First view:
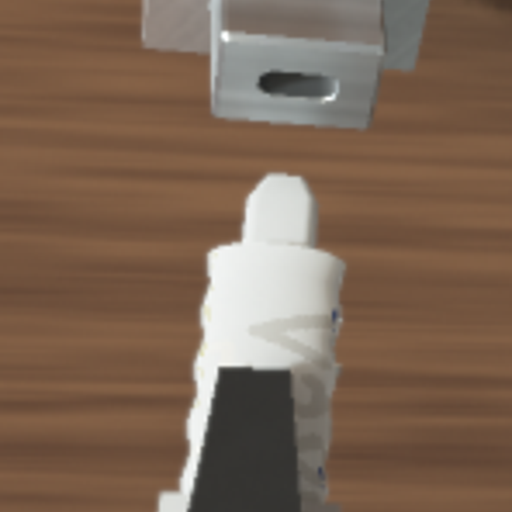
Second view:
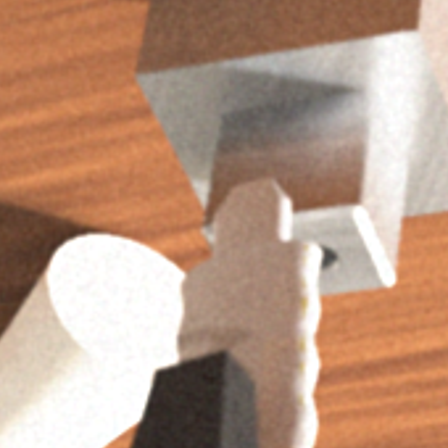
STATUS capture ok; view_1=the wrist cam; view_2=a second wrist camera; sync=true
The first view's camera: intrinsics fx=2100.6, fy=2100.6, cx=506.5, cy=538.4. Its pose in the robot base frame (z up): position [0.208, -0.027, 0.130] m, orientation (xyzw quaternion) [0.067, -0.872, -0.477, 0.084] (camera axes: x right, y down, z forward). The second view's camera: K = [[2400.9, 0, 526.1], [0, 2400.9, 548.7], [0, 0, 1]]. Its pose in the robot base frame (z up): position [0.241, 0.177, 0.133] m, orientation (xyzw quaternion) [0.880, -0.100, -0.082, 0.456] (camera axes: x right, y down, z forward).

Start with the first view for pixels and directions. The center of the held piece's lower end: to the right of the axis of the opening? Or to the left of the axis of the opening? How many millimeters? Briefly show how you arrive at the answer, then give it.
Leading end at [285, 180], opening at [298, 86]
Gap along the axis ≈ 1.0 mm
Pushed straight in, it lands at [285, 169]
Its miss has a component of 16.2 px to the left
Scale that way ≈ 15.2 px/mm
Offset = 16.2 / 15.2 = 1.1 mm
Final answer: 1.1 mm left

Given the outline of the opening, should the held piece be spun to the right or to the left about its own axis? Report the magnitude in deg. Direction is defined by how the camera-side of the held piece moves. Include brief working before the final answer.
Across its leading end, its midline runs from [265, 179] to [305, 182]
Matched to the opening, that would run from [265, 177] to [305, 183]
So it's rolled about 7° to the left
Final answer: 7° right

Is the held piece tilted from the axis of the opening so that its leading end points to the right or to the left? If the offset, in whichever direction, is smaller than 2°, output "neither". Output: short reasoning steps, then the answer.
Leading end at [285, 180]
10 mm back along its center line: [273, 298]
If it were straight, that would be at [289, 296]
The difference has a component of 16.1 px to the left
At about 15.5 px/mm, that's 16.1 / 15.5 = 1.0 mm
Its tail end leans asin(1.0 / 10) = 6° that way, so its leading end points to the right
Final answer: right

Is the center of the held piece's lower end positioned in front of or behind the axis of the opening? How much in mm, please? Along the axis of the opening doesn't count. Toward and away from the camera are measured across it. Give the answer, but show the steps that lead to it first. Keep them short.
The first view: leading end at [285, 180], opening at [298, 86]
The second view: leading end at [253, 187], opening at [297, 261]
Let g be the gap along the axis, d the offset away from the first view's camera, and s the offset to the right in the first view
s ≈ -1.1 mm
In the first view it looks 6.2 mm out along the axis: 0.71 g + 0.7 d = 6.2
In the second view it looks -3.9 mm out along the axis: 0.75 g - 0.55 d + 0.35 s = -3.9
Solving: g = 1.0 mm, d = 7.8 mm
Final answer: 7.8 mm behind

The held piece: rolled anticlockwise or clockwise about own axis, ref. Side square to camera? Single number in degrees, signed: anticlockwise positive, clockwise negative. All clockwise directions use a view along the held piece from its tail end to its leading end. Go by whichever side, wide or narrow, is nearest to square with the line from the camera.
4

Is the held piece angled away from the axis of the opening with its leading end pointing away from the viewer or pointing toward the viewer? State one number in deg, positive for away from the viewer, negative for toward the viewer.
-1
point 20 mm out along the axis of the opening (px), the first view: [308, 331]
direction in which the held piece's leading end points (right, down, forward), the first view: [0.02, -0.85, 0.52]
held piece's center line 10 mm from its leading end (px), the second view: [247, 307]
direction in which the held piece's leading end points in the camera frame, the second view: [-0.04, -0.79, 0.62]
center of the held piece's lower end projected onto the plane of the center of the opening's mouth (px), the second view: [255, 175]

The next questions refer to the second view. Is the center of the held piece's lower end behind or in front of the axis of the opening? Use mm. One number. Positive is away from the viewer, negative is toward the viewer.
-7.1
